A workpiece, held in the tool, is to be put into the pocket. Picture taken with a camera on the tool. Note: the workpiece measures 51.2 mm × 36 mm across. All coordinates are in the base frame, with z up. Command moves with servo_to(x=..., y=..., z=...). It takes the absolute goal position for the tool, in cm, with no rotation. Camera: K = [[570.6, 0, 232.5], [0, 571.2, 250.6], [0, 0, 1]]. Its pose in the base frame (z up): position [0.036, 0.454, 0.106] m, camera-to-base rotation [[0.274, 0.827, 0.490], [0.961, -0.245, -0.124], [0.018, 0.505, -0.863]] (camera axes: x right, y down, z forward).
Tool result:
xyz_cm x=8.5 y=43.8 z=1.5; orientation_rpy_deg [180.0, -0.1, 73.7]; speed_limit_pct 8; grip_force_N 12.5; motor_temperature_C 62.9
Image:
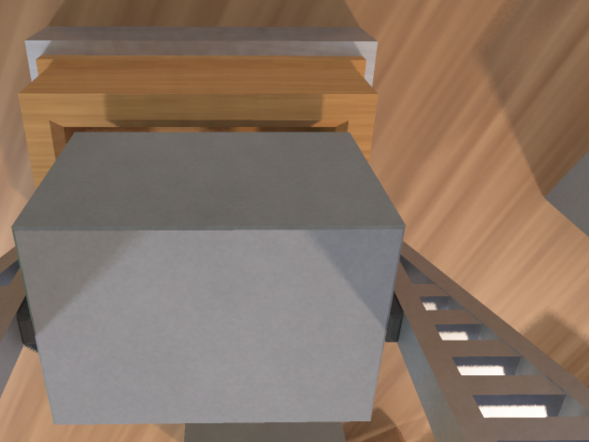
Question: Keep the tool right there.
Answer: servo_to(x=8.5, y=43.8, z=1.5)

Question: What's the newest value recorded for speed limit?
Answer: 8%

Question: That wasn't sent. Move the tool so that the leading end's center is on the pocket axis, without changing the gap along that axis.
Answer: servo_to(x=8.7, y=43.5, z=1.5)
